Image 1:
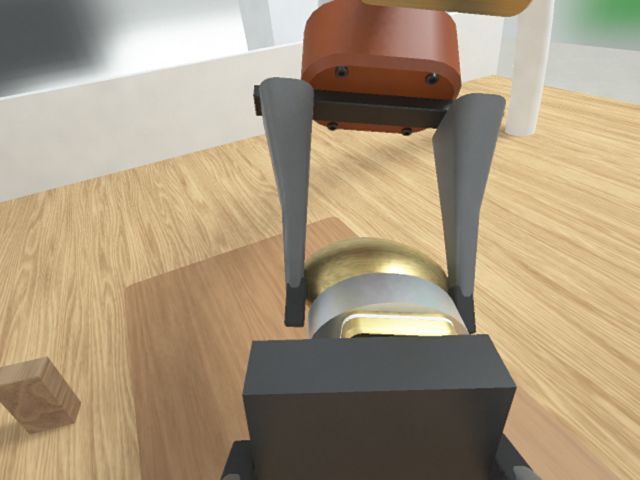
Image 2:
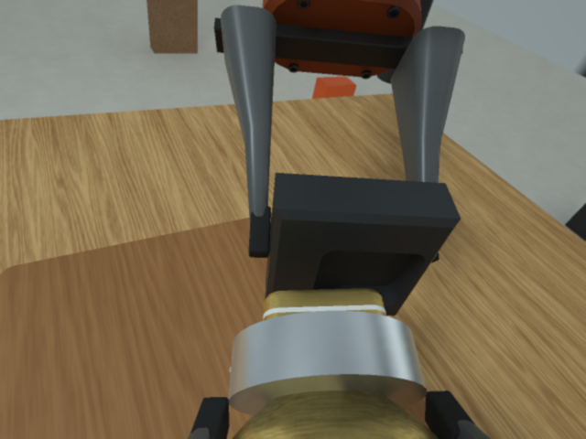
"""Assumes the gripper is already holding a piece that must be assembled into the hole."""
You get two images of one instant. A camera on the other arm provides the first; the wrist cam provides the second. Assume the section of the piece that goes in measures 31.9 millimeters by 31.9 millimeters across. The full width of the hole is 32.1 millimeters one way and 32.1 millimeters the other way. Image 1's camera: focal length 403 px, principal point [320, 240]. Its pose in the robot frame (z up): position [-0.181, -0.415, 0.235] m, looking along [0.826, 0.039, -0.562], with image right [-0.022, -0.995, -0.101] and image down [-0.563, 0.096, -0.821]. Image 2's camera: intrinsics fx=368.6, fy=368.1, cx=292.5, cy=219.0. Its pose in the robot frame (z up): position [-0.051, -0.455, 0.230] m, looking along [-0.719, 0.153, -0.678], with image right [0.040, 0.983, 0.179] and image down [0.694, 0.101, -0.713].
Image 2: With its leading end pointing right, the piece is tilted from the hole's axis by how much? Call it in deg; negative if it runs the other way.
-0.6

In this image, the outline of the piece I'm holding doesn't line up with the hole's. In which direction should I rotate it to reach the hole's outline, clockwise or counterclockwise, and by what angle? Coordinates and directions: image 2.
Clockwise, 5.8°.

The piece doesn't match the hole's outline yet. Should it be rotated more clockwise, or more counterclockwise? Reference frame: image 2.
It should be rotated more clockwise.

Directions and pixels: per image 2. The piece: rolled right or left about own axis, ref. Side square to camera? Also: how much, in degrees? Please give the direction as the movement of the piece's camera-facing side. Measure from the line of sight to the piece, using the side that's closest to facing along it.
5.8° right

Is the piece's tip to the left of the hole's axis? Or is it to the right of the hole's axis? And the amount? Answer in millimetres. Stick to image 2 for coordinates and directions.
14.8 mm left

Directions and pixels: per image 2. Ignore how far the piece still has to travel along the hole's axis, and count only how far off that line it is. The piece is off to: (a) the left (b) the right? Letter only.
a

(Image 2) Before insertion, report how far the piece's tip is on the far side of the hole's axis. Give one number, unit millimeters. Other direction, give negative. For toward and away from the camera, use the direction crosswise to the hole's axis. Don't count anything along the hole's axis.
-5.7

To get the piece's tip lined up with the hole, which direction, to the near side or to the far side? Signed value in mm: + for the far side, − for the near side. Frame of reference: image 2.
+5.7

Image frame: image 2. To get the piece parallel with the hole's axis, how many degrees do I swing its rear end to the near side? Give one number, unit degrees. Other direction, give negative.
+0.2
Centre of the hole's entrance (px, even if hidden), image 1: [342, 421]
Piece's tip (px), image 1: [395, 374]
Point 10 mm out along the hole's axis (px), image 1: [340, 389]
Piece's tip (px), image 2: [320, 316]
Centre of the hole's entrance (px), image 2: [364, 281]
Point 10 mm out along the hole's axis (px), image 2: [368, 309]
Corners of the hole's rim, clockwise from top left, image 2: [323, 250], [429, 254], [396, 306], [308, 304]
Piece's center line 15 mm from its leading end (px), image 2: [324, 367]
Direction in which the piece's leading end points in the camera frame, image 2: [-0.04, -0.75, 0.66]
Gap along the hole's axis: 13.4 mm
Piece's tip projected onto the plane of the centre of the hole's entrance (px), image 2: [316, 277]
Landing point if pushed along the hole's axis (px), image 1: [404, 416]
